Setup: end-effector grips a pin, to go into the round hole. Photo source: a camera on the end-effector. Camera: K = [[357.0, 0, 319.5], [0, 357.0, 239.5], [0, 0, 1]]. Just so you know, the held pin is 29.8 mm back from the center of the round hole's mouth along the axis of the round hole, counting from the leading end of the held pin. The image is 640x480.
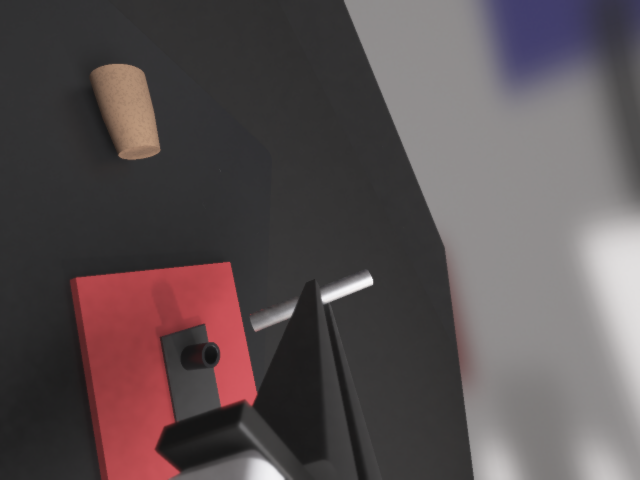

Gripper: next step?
Tilt the pin's back end 12.9° toward the bottom of the picture and 32.0° toward the viewer, pivoting on its tip. Shift the pin 13 mm toward the bottom of the picture. Then guide it straight in.

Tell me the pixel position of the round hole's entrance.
(211, 354)

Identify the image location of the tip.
(252, 323)

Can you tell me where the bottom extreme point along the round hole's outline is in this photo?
(212, 363)

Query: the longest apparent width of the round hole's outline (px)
18 px

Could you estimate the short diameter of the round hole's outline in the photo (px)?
13 px

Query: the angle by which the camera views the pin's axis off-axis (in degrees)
83.9°

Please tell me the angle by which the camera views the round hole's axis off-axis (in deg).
45.0°

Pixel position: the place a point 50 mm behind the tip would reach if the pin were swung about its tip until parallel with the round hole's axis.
(339, 307)

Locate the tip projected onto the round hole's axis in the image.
(255, 348)

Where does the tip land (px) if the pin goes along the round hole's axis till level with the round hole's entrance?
(209, 330)
